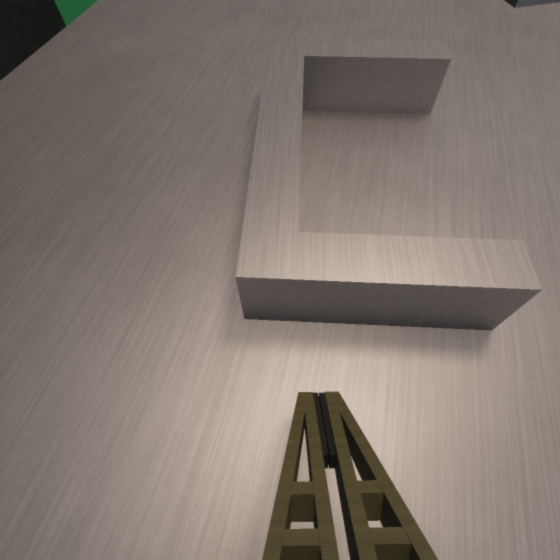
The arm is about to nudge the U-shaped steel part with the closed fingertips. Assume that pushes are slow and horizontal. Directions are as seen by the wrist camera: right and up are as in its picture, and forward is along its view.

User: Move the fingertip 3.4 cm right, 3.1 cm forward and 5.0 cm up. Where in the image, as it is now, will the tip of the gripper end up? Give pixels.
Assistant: (405, 230)

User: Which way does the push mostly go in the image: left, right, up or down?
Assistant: up

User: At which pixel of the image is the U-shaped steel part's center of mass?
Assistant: (329, 156)

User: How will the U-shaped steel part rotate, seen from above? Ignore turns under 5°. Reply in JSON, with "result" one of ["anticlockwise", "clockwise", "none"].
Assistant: {"result": "anticlockwise"}

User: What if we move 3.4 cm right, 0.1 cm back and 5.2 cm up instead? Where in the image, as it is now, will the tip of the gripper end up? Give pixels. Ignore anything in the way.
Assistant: (444, 205)
